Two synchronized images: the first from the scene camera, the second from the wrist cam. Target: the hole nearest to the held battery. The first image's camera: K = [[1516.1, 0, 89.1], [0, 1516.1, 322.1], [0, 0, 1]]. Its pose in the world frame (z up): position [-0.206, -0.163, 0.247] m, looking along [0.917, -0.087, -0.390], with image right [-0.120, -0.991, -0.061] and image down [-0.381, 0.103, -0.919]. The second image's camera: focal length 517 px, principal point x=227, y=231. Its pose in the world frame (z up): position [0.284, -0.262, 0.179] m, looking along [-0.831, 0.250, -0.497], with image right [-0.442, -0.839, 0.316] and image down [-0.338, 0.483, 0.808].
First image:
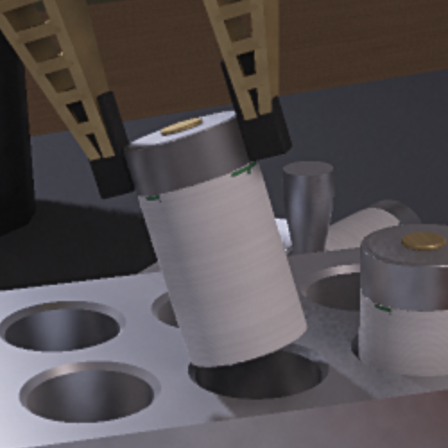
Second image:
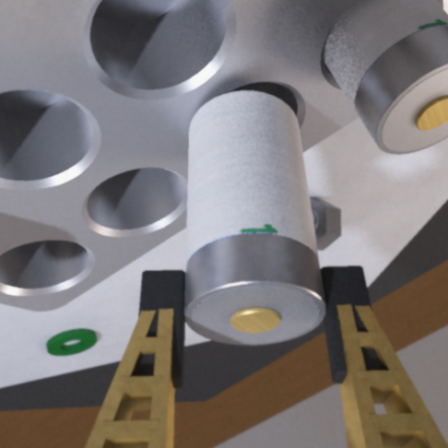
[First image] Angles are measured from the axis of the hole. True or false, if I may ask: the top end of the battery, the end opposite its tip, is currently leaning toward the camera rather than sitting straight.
False
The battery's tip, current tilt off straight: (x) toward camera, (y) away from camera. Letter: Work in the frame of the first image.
x
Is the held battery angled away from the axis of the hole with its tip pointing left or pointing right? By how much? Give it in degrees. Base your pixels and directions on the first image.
15° right
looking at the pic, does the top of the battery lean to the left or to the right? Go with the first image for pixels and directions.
left
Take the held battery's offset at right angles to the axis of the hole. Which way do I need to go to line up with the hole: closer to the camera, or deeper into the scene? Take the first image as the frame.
Closer to the camera.
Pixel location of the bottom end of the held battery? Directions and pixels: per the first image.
x=248, y=344
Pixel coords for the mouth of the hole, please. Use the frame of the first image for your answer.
x=258, y=368
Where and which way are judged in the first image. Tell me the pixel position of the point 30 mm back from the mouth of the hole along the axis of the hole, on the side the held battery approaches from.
x=255, y=264
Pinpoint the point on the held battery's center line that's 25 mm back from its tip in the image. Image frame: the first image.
x=221, y=257
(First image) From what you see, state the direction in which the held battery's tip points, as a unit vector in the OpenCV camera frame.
[0.31, 0.93, 0.21]
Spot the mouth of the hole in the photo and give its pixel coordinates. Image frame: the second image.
x=249, y=129
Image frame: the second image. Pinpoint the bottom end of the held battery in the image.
x=243, y=133
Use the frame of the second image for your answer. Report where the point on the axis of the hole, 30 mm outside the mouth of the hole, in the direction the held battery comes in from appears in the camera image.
x=285, y=203
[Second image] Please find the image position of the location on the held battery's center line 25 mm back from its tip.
x=247, y=198
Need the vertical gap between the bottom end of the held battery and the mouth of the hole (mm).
5
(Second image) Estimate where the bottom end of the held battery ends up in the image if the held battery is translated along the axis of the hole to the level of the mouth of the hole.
x=238, y=122
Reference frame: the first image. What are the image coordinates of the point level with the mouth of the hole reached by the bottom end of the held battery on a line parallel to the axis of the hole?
x=248, y=360
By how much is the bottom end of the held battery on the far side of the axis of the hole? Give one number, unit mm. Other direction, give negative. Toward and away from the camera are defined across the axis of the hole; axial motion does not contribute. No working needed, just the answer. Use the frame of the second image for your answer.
-5
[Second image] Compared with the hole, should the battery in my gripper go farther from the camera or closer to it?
It should go farther from the camera.
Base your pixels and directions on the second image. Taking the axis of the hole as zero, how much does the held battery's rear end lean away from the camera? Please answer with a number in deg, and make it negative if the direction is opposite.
-9
